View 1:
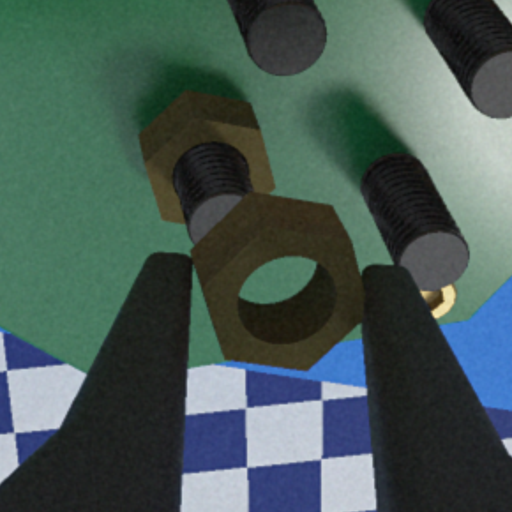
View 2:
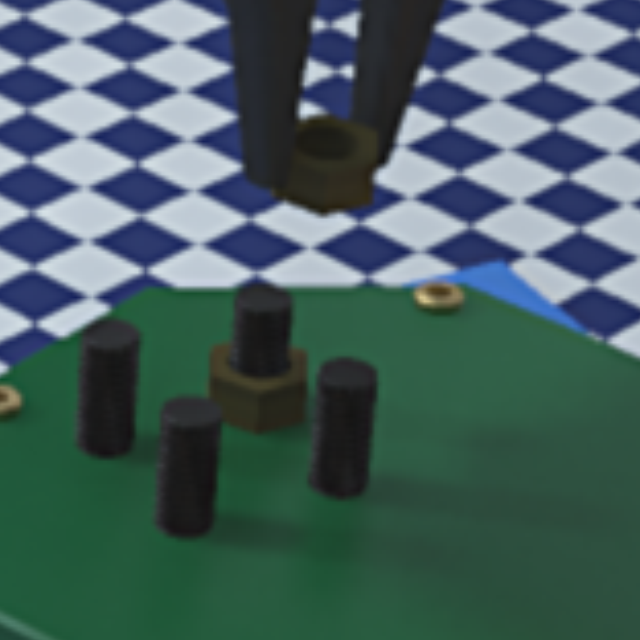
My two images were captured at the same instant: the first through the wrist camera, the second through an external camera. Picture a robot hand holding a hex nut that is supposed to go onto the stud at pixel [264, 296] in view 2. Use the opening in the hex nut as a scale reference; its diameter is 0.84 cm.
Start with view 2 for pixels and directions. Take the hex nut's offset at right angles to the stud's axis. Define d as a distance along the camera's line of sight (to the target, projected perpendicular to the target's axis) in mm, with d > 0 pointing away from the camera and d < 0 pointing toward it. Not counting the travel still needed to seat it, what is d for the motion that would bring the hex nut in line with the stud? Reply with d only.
6

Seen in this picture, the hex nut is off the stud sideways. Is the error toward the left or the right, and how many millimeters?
Toward the right, 6 mm

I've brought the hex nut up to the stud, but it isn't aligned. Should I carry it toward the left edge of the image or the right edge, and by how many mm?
The left edge, 6 mm

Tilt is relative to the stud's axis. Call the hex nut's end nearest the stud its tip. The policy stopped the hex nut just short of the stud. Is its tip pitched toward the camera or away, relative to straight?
Its tip is pitched away from the camera.

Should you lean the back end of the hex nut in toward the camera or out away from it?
away
